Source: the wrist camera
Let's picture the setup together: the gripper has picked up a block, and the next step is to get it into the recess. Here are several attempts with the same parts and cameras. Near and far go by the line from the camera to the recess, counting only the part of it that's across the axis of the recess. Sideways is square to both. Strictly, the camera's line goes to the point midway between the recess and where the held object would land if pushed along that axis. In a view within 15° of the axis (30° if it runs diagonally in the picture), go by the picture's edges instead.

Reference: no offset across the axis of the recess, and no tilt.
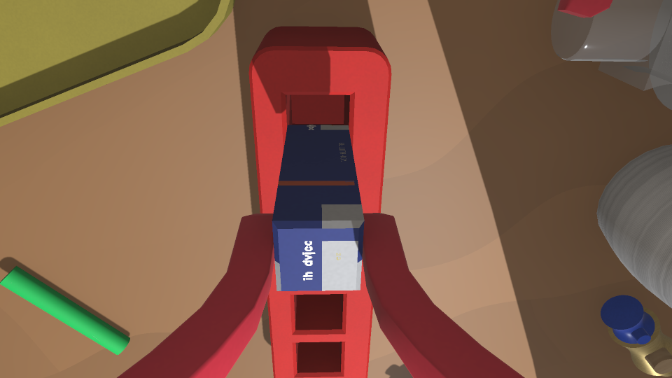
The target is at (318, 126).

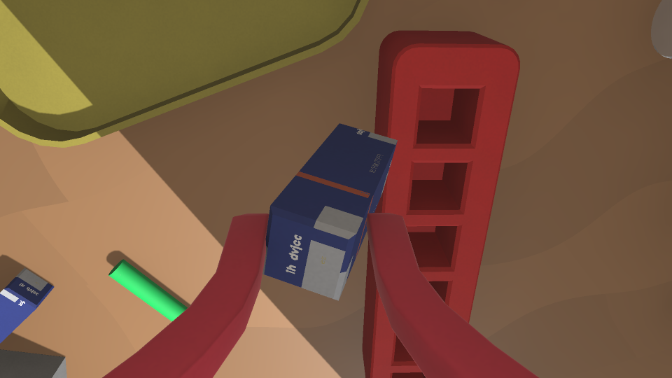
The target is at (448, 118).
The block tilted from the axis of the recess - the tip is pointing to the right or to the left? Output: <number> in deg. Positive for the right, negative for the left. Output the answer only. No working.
15.8
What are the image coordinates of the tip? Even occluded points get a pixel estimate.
(362, 157)
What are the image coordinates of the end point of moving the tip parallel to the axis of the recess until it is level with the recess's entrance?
(353, 121)
